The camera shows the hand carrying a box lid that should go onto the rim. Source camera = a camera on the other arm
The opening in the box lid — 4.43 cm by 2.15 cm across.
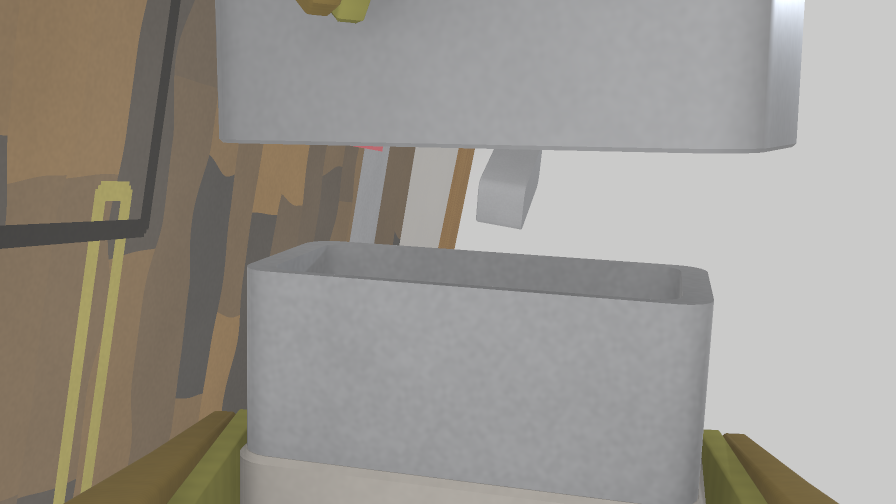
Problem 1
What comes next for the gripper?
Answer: Turn the box lid 14° anticlockwise, as seen from its rear end. Shift the box lid 1 mm to the left and 9 mm further from the camera. Then slide it straight on.
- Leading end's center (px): [498, 144]
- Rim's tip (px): [483, 268]
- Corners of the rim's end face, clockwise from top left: [235, 269], [315, 239], [706, 267], [715, 307]
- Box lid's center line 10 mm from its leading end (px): [500, 24]
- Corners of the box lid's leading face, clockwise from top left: [195, 142], [348, 137], [803, 145], [755, 154]
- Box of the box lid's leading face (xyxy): [195, 137, 803, 154]
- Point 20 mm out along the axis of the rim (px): [492, 59]
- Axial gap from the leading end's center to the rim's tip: 13 mm
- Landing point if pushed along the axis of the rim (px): [492, 286]
